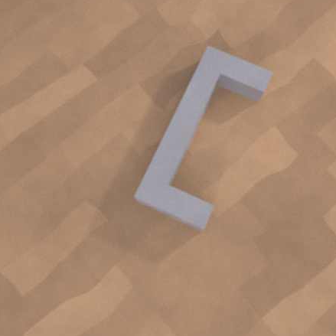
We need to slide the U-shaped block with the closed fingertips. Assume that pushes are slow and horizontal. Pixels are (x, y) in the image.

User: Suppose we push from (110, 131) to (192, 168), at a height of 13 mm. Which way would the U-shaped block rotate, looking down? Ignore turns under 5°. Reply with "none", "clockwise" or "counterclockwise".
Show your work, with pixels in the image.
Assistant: In the image, it goes mostly right.
The center of mass is at (194, 131).
The push's line passes below the center of mass.
Pushing right, below the center of mass, turns it counterclockwise.
Answer: counterclockwise
